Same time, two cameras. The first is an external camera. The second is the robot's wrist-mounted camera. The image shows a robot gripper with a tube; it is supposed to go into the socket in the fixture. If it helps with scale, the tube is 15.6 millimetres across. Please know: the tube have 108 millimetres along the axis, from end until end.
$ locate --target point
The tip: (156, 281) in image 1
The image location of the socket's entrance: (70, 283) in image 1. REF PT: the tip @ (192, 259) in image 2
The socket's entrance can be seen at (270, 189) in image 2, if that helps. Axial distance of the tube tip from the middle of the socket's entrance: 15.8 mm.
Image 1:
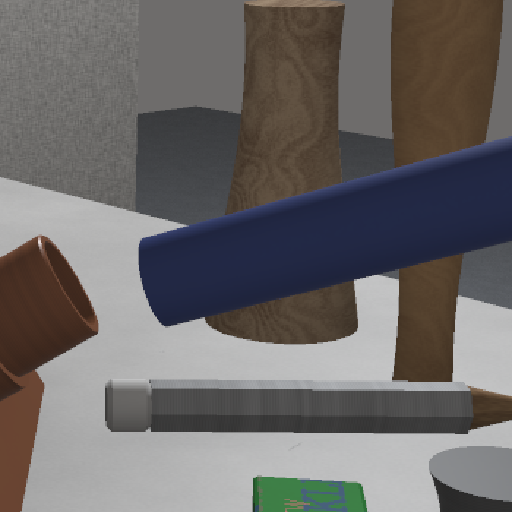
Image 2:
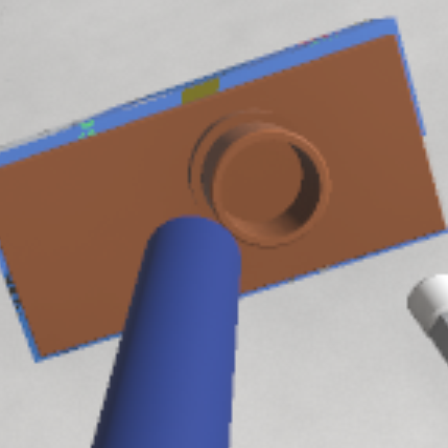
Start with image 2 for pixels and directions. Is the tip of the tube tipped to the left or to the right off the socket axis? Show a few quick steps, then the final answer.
Tip at (192, 259)
30 mm back along its center line: (173, 369)
If it were straight, that would be at (213, 314)
The difference has a component of 37.0 px to the left
At about 7.77 px/mm, that's 37.0 / 7.77 = 4.8 mm
Its tail end leans asin(4.8 / 30) = 9° that way, so its tip points to the right
=> right
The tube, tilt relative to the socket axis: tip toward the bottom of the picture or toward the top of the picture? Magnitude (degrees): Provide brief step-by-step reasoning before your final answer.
Tip at (192, 259)
30 mm back along its center line: (173, 369)
If it were straight, that would be at (213, 314)
The difference has a component of 58.3 px toward the bottom of the picture
At about 7.43 px/mm, that's 58.3 / 7.43 = 7.8 mm
Its tail end leans asin(7.8 / 30) = 15° that way, so its tip points toward the top of the picture
=> up, 15°
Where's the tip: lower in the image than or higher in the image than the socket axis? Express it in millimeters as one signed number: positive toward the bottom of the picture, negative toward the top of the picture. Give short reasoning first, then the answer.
Tip at (192, 259), socket at (270, 189)
Gap along the axis ≈ 15.8 mm
Pushed straight in, it lands at (184, 239)
Its miss has a component of 50.1 px toward the bottom of the picture
Scale that way ≈ 5.6 px/mm
Offset = 50.1 / 5.6 = 8.9 mm
=> 8.9
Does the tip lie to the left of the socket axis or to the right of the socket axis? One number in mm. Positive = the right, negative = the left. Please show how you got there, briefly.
Tip at (192, 259), socket at (270, 189)
Gap along the axis ≈ 15.8 mm
Pushed straight in, it lands at (184, 239)
Its miss has a component of 84.5 px to the left
Scale that way ≈ 5.68 px/mm
Offset = 84.5 / 5.68 = 14.9 mm
=> -14.9
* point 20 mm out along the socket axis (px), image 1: (165, 228)
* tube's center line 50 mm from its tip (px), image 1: (454, 203)
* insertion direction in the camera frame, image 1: [-0.84, 0.50, 0.21]
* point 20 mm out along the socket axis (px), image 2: (293, 210)
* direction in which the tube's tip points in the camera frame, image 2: [0.19, -0.45, 0.87]
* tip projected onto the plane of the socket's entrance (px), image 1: (76, 327)
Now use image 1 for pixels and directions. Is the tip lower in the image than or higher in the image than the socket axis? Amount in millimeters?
lower, 7.3 mm
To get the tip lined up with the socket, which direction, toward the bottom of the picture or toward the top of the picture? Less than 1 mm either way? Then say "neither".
up
